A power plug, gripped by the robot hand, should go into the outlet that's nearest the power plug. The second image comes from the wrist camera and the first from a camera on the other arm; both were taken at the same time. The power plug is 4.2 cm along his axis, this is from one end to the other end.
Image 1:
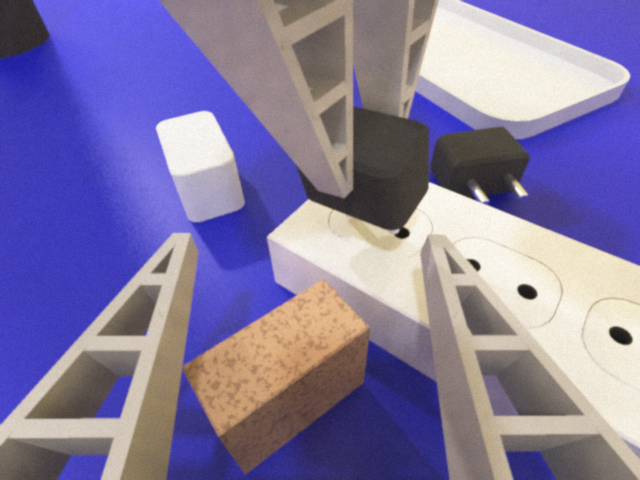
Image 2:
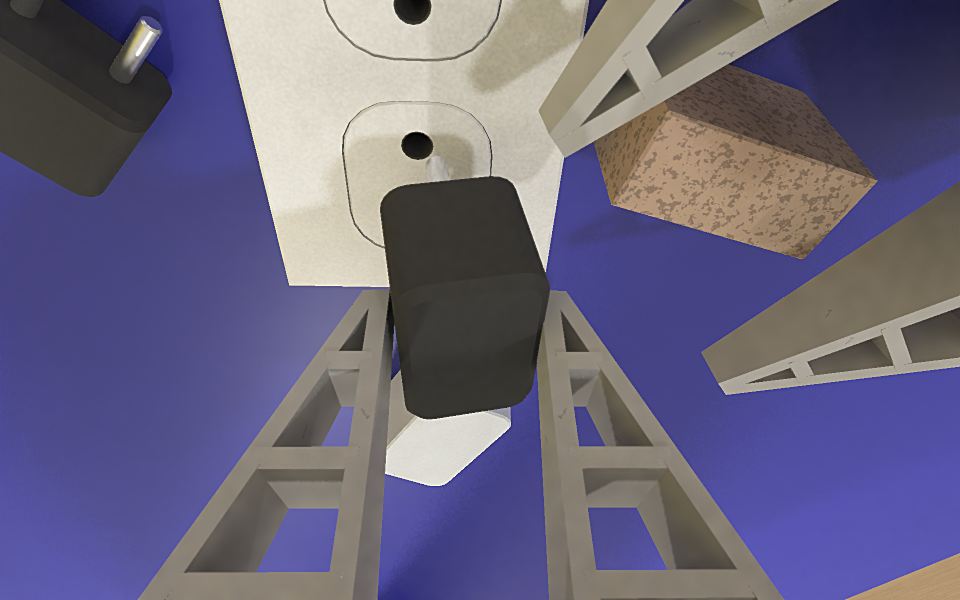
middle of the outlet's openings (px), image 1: [379, 222]
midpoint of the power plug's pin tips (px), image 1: [370, 221]
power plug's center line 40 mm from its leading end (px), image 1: [356, 138]
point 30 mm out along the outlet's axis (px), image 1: [386, 158]
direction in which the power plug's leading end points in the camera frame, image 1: [0.21, 0.59, 0.78]
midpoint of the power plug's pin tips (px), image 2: [436, 199]
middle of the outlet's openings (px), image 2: [418, 185]
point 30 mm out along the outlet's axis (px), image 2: [409, 281]
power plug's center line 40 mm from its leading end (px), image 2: [470, 351]
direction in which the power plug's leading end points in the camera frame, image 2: [-0.19, -0.76, 0.62]
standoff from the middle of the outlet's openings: 3 mm
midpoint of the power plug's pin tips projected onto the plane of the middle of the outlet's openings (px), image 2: [437, 192]
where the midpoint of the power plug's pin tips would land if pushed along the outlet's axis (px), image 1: [370, 226]

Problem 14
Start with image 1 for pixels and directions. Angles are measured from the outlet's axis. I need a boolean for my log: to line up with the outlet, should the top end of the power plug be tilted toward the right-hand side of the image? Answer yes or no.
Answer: yes

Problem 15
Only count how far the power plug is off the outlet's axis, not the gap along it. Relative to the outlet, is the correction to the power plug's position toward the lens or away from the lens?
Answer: Away from the lens

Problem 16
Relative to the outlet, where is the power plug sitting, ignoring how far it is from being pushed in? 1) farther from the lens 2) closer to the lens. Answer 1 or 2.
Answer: 2

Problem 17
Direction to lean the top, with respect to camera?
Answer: Away from the camera.

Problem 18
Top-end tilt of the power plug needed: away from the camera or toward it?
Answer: The top end needs tilting 7° away from the camera.

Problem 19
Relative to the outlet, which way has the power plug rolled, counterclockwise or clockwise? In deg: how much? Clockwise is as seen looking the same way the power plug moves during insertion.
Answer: counterclockwise, 1 degree

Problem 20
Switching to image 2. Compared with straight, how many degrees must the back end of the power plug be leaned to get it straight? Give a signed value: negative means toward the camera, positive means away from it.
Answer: -4°
